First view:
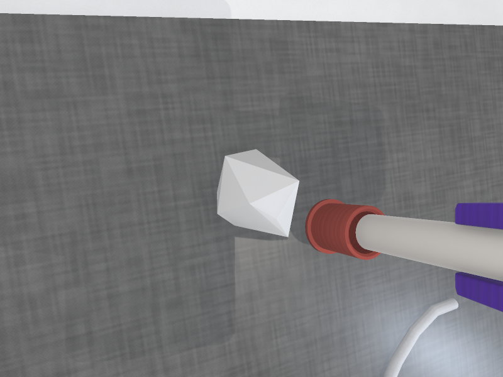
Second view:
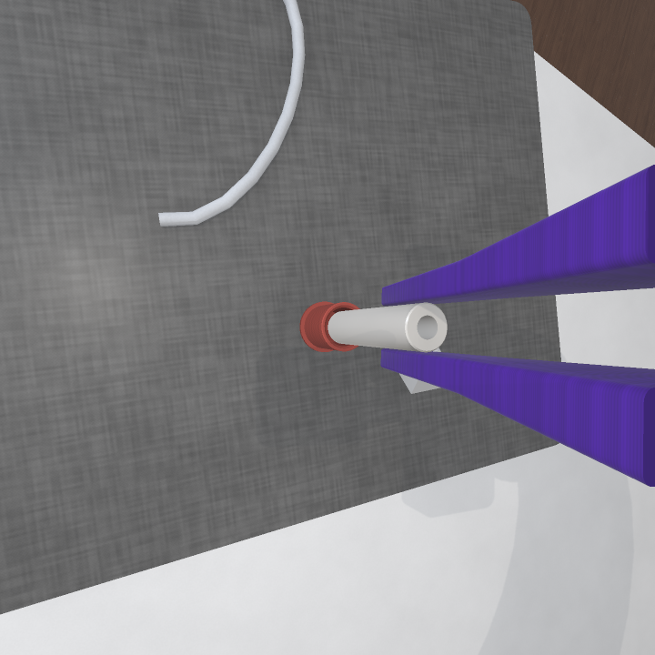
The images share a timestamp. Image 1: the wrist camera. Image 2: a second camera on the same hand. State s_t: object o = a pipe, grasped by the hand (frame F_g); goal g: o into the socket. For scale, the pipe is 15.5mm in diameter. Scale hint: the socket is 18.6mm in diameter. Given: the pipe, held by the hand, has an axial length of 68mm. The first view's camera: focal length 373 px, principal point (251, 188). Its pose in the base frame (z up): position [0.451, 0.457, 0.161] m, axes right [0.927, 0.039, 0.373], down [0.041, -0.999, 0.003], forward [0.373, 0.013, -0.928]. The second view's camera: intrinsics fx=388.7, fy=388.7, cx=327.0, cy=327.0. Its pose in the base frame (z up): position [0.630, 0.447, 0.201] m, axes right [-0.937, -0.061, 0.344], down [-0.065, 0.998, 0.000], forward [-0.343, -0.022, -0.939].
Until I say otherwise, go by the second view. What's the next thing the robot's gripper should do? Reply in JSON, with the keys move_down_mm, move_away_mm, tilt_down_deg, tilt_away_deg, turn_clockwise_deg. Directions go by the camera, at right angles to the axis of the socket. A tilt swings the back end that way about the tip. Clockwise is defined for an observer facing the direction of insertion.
{"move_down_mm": -0.3, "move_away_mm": 1.0, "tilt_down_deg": 0, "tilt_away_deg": 0, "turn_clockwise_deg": 0}
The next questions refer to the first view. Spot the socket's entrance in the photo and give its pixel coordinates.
(368, 232)
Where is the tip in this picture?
(370, 231)
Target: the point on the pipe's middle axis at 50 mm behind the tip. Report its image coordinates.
(478, 249)
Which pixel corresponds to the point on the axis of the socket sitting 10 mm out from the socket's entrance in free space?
(384, 235)
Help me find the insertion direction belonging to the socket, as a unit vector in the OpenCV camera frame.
[-0.37, 0.00, 0.93]
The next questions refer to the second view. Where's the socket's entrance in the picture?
(345, 326)
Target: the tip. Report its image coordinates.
(343, 327)
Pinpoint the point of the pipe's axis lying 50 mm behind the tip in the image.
(397, 327)
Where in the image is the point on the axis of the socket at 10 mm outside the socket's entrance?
(353, 326)
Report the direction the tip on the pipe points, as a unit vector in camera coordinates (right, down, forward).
[-0.34, 0.00, 0.94]
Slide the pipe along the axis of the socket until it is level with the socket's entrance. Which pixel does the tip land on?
(343, 327)
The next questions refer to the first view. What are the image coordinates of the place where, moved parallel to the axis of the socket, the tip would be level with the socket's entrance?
(370, 231)
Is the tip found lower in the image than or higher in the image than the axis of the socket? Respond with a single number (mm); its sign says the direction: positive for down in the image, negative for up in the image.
-1
